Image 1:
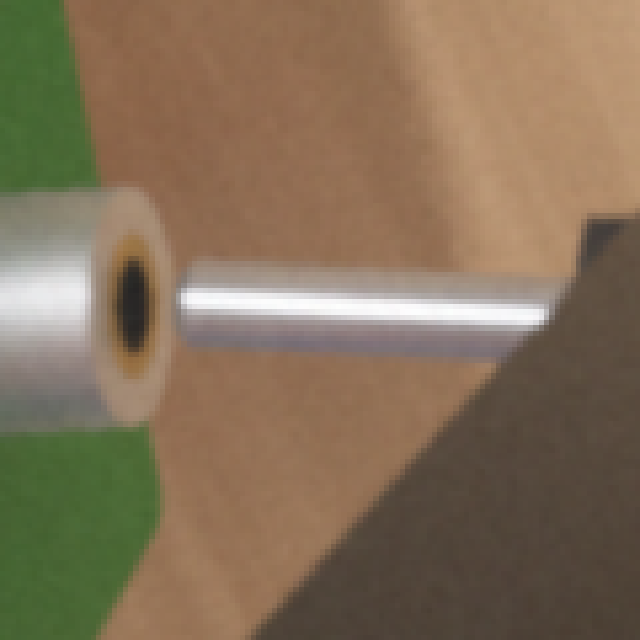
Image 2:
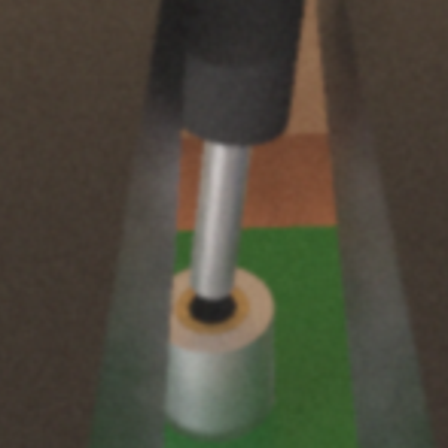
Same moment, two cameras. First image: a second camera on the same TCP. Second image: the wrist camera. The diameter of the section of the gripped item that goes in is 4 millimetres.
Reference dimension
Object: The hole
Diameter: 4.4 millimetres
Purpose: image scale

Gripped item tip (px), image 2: (211, 287)
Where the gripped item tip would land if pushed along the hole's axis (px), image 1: (132, 305)
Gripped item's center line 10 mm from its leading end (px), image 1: (404, 313)
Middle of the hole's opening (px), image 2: (212, 307)
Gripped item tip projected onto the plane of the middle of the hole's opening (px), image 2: (212, 307)
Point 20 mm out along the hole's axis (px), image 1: (573, 280)
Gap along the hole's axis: 2 mm
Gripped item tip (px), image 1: (182, 302)
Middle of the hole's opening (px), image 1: (133, 305)
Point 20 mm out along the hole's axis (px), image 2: (205, 114)
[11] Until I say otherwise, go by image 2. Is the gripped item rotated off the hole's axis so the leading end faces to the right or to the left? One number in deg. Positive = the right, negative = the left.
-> -7
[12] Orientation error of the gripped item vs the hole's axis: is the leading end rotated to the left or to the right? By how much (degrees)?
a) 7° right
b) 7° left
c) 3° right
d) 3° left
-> b
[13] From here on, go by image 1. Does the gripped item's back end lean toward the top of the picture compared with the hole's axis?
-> No
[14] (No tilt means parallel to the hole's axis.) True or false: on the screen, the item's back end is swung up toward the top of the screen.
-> False
